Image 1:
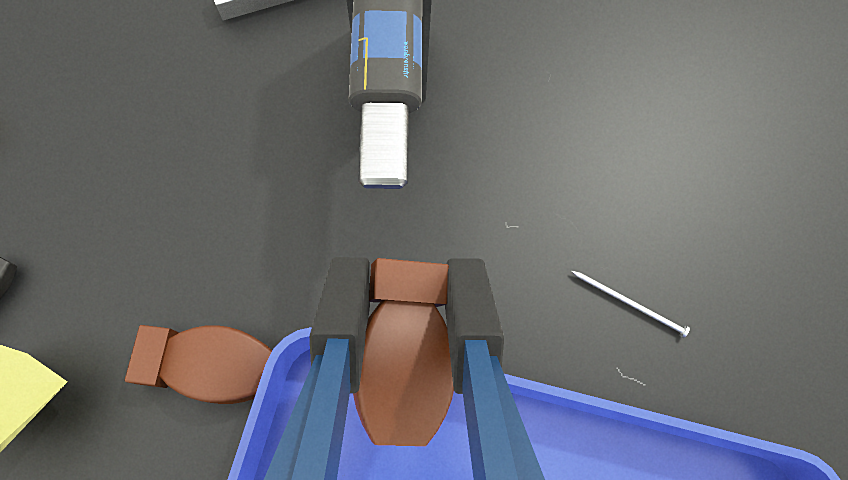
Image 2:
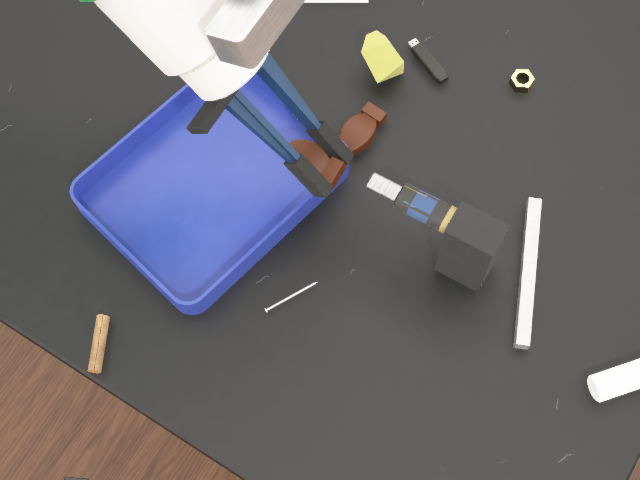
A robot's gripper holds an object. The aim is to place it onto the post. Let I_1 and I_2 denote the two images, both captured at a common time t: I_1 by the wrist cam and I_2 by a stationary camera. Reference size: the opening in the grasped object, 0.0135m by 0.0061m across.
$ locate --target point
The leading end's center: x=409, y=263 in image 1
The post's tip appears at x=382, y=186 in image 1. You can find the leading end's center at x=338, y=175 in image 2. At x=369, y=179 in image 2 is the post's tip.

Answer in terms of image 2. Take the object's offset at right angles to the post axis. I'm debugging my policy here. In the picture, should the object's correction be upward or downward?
Upward
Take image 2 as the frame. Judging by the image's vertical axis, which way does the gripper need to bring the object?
Up
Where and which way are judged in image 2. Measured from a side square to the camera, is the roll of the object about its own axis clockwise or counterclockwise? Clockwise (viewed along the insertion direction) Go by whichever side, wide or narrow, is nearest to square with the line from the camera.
counterclockwise
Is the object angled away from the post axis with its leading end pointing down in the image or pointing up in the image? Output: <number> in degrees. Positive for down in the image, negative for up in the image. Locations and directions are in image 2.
-0.4
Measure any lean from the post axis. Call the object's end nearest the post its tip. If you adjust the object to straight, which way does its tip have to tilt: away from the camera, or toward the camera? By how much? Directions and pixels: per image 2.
Away from the camera, 8.0 degrees
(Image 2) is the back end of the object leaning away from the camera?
yes
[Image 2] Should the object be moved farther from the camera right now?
Yes
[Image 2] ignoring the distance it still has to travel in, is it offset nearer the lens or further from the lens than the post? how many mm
nearer the lens, 1.1 mm
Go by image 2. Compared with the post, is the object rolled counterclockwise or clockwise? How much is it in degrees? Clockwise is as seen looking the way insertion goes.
11.1° clockwise
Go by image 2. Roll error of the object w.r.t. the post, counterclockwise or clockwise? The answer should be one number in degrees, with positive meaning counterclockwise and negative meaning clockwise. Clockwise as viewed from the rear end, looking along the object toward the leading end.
-11.1
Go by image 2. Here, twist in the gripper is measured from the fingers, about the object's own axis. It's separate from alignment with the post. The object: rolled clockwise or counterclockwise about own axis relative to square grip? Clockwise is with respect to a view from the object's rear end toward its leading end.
clockwise
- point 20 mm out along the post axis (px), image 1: x=380, y=263
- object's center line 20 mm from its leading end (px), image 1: x=404, y=346
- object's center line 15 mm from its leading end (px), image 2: x=320, y=166
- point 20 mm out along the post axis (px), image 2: x=343, y=166
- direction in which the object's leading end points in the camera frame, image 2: [0.82, 0.45, -0.35]
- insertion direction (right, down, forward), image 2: [0.86, 0.46, -0.21]
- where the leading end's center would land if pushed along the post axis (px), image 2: x=364, y=188
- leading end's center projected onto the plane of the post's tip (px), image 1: x=410, y=189
